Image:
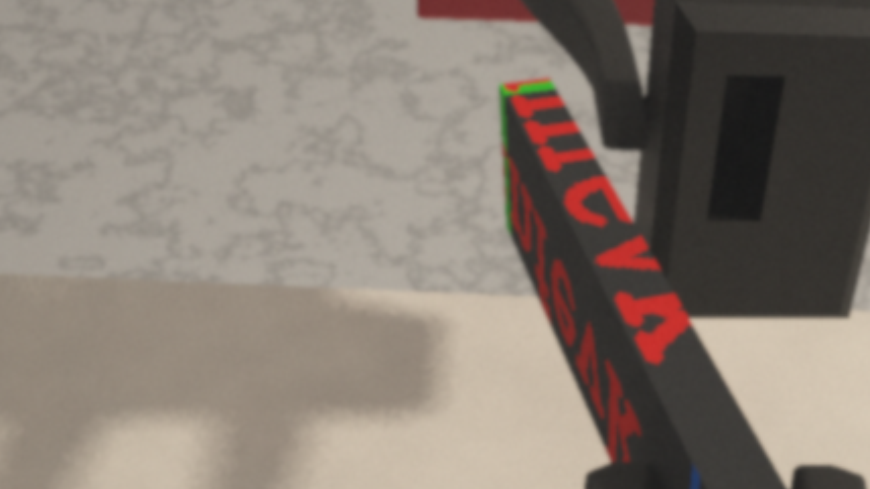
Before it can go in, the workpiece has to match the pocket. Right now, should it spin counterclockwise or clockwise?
clockwise
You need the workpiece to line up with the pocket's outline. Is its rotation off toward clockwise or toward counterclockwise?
It's off toward counterclockwise.
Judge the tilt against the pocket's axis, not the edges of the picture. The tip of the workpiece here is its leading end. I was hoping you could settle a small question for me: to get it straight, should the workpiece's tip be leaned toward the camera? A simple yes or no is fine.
No
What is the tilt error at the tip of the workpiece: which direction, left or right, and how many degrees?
Left, 12°
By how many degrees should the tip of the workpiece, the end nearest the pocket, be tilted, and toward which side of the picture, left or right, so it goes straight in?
12° to the right
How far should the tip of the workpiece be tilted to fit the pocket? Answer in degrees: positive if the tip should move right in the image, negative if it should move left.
+12°
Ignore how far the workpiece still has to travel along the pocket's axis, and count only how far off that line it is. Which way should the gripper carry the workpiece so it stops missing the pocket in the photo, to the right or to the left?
It should carry it to the right.
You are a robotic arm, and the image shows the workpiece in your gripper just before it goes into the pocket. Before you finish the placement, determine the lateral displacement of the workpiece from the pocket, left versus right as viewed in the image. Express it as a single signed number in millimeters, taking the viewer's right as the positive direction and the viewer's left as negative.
-25.7 mm
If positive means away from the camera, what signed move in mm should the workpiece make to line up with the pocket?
+8.2 mm
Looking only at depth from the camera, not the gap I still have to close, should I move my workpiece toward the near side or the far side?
Toward the far side.
